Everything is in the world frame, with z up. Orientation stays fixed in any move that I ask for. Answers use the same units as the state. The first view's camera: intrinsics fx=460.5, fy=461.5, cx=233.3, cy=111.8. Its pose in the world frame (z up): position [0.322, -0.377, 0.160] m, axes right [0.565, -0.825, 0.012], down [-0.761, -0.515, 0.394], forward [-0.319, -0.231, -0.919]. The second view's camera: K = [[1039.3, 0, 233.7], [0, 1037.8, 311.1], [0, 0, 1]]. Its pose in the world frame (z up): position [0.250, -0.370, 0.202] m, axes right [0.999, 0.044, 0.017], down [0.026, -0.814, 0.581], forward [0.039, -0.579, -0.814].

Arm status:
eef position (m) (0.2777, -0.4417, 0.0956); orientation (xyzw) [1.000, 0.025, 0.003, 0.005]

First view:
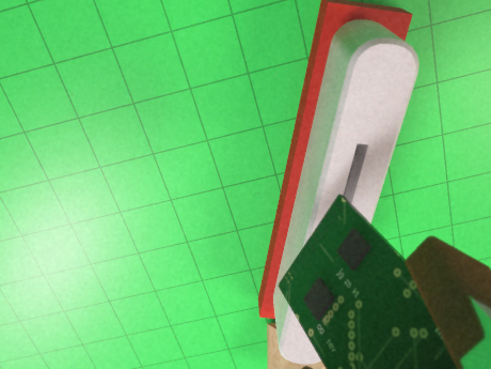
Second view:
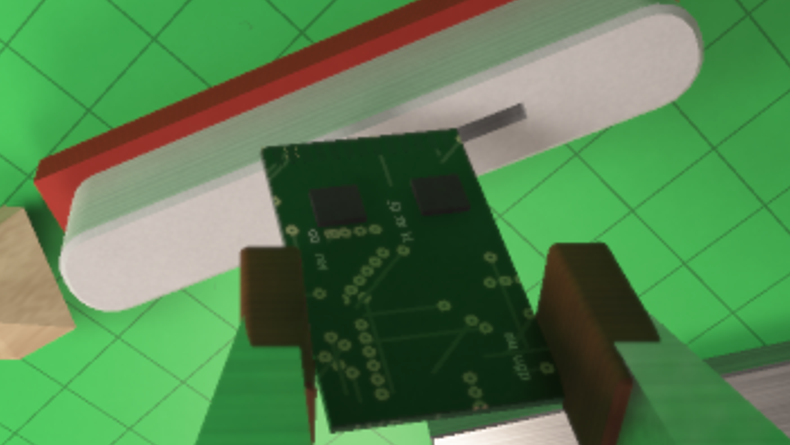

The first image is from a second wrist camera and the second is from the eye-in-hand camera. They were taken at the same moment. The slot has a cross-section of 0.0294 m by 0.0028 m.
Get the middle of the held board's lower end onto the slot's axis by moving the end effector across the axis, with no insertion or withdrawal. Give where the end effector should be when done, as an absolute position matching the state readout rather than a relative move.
(0.2900, -0.4464, 0.0956)
